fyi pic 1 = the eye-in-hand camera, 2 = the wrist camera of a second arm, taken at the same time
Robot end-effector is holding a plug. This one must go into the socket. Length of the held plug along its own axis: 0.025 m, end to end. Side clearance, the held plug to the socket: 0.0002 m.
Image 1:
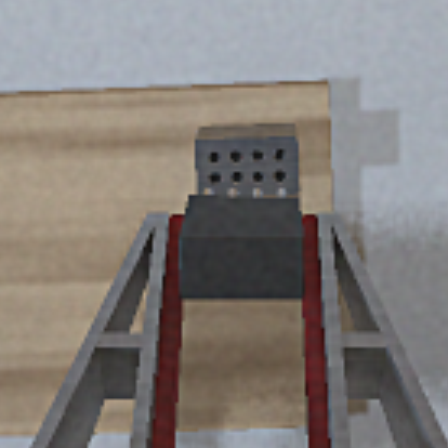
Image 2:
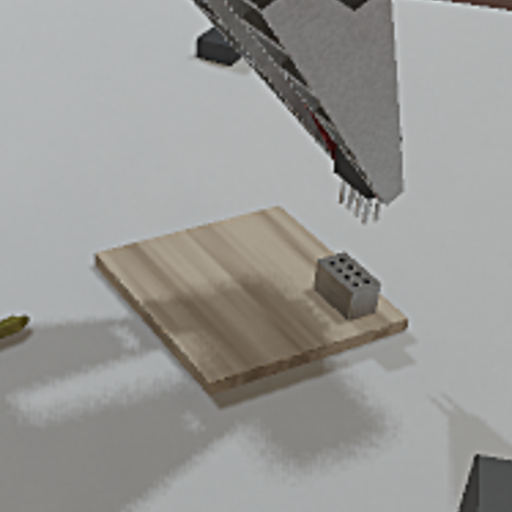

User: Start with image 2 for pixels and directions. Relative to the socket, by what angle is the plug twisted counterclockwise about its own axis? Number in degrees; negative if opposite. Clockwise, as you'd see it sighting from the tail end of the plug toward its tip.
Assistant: -2
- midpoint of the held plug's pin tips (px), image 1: (245, 204)
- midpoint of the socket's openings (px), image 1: (247, 167)
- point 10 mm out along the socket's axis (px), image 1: (245, 185)
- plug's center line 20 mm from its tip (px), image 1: (242, 256)
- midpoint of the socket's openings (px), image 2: (349, 271)
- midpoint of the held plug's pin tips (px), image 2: (358, 210)
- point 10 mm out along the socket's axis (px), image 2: (354, 239)
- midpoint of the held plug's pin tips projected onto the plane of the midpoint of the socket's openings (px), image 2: (348, 272)
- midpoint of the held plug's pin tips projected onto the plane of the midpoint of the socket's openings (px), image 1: (247, 167)
